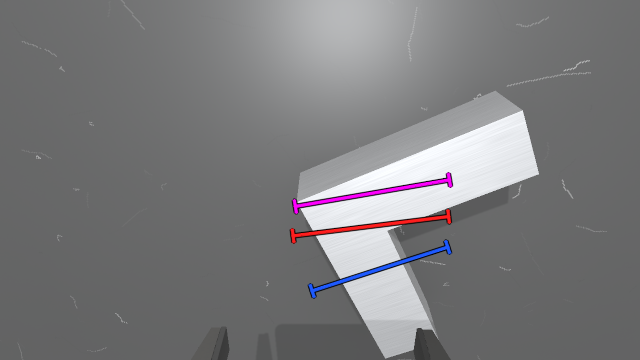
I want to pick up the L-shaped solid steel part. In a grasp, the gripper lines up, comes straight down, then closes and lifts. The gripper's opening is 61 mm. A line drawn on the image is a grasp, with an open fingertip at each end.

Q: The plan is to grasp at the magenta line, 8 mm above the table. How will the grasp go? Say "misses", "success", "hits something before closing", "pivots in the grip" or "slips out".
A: hits something before closing

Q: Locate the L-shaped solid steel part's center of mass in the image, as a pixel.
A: (396, 224)
